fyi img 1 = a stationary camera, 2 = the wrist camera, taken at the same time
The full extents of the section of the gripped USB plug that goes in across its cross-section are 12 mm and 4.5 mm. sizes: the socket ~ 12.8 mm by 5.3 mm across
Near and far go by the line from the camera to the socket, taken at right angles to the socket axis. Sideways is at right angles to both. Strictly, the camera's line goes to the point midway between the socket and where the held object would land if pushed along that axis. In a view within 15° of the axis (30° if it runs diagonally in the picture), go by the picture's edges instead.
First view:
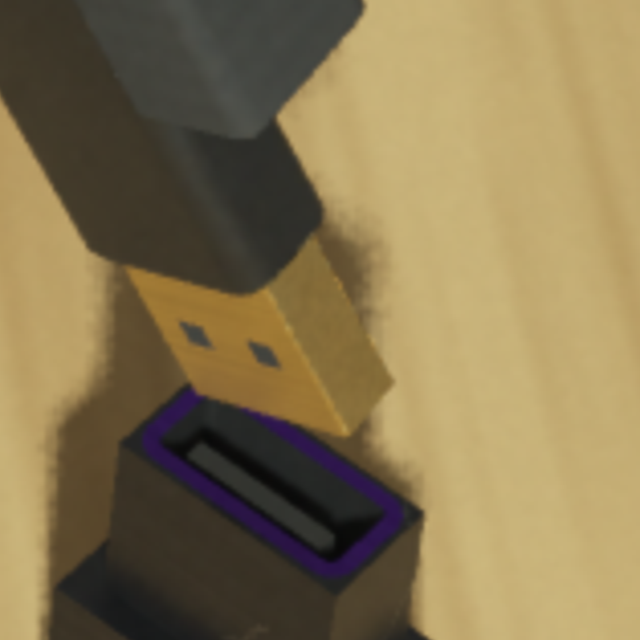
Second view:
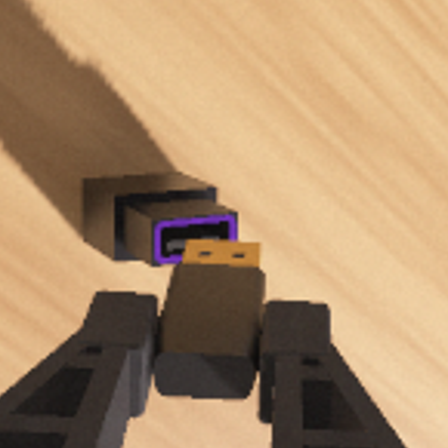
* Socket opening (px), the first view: (271, 477)
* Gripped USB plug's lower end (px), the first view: (295, 389)
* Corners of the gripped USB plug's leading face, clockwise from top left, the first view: (243, 339), (398, 384), (350, 441), (195, 395)
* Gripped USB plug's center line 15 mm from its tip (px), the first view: (185, 194)
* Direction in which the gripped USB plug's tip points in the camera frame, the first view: [0.44, 0.77, 0.46]
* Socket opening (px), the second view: (195, 239)
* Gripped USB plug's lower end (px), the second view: (223, 252)
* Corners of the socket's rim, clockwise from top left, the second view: (159, 227), (230, 220), (230, 250), (160, 258)
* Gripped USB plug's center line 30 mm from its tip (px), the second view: (209, 342)
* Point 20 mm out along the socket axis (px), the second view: (246, 265)
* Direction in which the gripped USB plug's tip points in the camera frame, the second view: [-0.01, -0.34, 0.94]
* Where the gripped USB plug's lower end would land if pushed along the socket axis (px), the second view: (201, 241)
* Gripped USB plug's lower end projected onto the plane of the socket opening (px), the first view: (281, 493)

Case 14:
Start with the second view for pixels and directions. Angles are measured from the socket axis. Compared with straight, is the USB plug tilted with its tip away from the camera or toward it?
It's tilted with its tip away from the camera.

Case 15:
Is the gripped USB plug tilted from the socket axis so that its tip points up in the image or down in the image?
Up

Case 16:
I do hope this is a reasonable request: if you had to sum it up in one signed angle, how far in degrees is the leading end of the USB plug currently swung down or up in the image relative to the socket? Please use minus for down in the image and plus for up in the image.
+23°

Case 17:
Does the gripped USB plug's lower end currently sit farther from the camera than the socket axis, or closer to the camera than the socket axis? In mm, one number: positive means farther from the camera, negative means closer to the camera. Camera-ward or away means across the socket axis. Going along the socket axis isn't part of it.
1

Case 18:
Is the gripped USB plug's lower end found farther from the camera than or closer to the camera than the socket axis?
Farther

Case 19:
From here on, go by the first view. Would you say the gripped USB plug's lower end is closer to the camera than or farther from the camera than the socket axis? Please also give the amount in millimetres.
Closer, 1 mm

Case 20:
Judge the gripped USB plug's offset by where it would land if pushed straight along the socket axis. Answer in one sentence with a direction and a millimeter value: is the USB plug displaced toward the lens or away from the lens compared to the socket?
It is displaced 1 mm toward the lens.

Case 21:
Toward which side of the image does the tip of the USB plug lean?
Right

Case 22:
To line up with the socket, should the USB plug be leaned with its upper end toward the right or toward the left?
Its upper end should be leaned toward the right.
